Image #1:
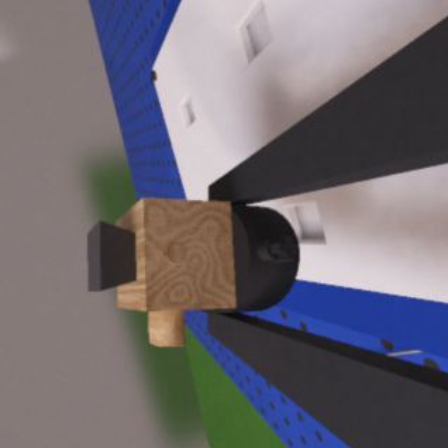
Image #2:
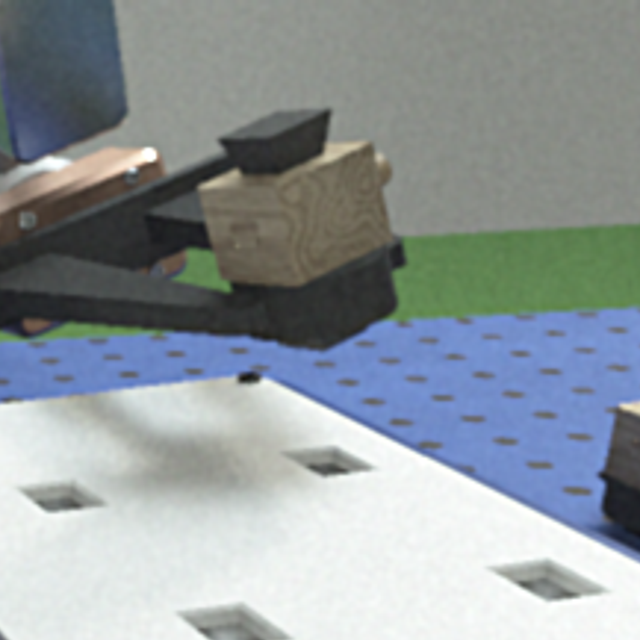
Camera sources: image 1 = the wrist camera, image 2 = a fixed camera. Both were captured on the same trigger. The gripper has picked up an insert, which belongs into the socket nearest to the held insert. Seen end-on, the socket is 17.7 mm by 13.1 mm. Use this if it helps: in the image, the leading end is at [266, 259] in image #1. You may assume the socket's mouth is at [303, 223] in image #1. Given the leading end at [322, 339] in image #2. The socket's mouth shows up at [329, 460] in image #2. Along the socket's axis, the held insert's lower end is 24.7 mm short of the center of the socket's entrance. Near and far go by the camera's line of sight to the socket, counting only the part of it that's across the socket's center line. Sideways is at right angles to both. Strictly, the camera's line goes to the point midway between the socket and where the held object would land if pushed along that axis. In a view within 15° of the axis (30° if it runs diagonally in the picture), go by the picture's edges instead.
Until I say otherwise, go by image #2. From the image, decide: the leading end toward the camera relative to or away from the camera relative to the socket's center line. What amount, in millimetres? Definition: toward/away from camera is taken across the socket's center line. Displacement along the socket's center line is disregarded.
Away, 16.1 mm

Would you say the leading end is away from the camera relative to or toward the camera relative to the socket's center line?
Away

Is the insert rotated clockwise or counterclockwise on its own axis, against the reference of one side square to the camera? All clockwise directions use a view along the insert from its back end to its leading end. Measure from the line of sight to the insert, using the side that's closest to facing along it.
Counterclockwise

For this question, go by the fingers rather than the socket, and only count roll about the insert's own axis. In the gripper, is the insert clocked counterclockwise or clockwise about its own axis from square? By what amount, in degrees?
Counterclockwise, 6.4°

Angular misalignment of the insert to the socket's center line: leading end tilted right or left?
Right

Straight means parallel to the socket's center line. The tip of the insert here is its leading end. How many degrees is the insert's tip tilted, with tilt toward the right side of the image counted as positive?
17.8°
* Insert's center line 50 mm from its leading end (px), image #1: [101, 259]
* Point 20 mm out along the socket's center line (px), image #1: [251, 239]
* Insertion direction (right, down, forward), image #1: [0.95, -0.28, 0.14]
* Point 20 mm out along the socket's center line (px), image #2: [339, 377]
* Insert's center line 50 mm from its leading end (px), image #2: [275, 133]
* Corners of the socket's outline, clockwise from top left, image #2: [283, 453], [333, 446], [376, 468], [324, 475]
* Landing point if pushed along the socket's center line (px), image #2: [311, 438]
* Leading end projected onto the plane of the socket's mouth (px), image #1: [338, 236]
